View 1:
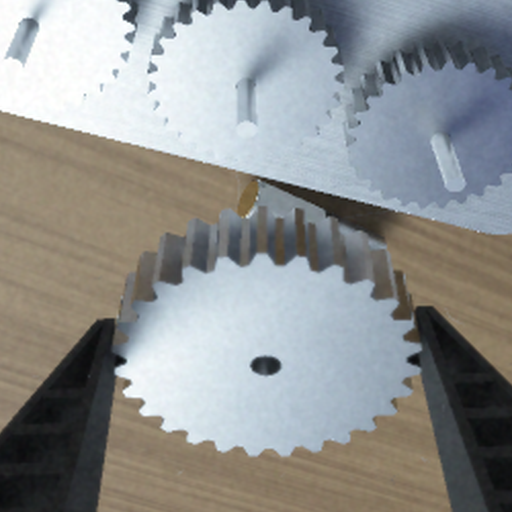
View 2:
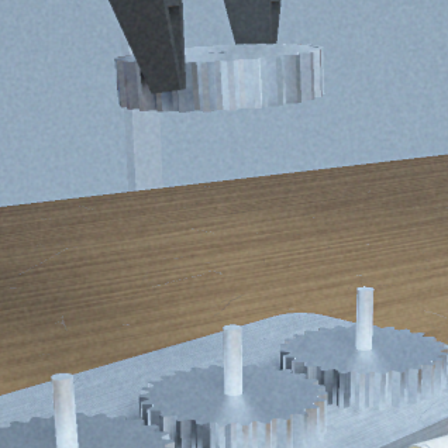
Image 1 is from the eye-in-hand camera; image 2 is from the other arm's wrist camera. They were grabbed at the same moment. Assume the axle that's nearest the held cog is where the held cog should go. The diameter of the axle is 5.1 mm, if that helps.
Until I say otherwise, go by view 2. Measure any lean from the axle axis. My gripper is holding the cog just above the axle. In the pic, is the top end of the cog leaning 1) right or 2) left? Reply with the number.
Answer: 2

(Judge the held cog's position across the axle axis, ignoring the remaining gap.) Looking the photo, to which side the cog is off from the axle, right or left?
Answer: Left

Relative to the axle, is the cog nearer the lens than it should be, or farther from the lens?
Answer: Farther

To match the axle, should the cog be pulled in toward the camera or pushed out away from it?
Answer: Pulled in
